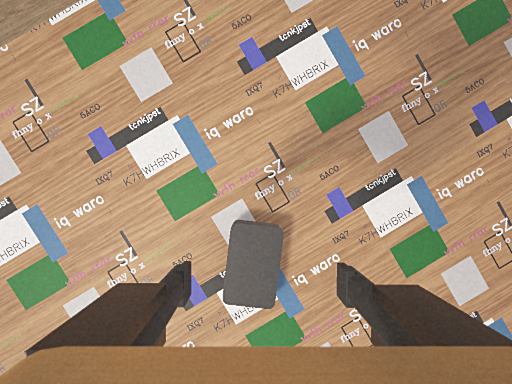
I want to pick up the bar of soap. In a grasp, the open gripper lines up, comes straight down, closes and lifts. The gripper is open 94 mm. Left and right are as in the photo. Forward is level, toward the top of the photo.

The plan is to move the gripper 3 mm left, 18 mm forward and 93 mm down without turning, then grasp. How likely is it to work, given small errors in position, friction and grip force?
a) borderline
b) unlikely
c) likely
c
